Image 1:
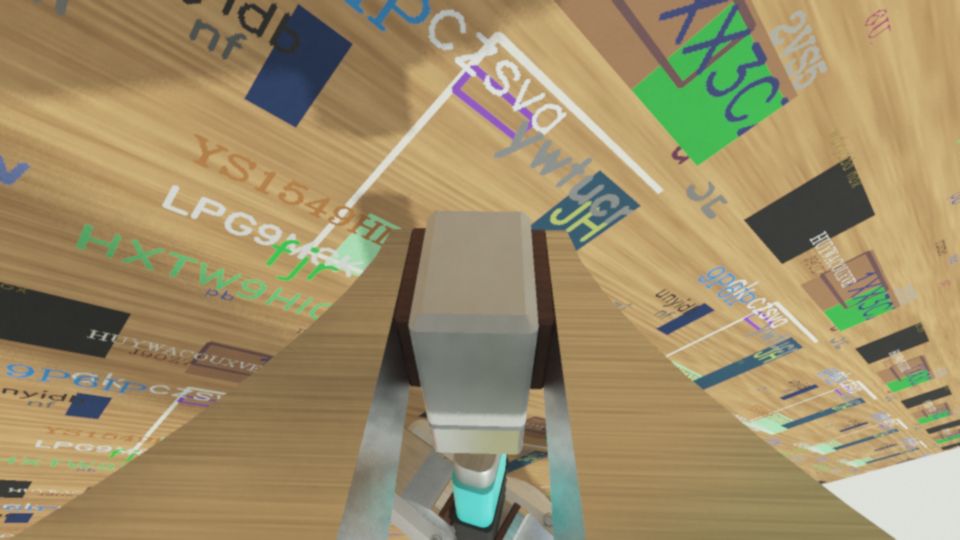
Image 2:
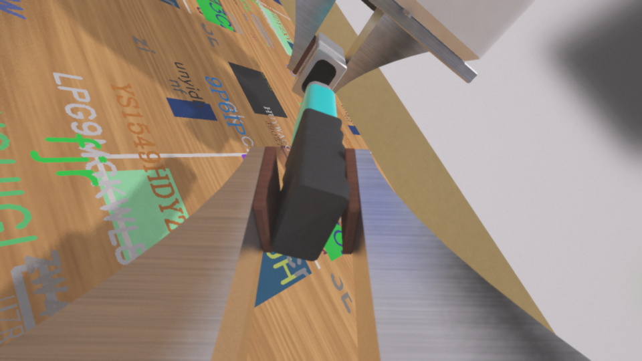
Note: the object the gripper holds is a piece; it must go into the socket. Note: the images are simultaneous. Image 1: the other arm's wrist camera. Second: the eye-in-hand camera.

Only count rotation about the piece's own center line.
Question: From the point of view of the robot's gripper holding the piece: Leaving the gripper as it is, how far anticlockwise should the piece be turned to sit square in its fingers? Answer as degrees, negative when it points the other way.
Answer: 19
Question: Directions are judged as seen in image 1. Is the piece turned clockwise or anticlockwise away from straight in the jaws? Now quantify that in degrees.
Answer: 19 deg anticlockwise
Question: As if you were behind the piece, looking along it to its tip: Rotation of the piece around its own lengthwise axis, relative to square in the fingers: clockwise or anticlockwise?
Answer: Clockwise
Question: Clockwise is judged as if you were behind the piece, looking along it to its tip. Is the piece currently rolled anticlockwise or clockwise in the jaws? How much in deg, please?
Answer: 19 deg clockwise
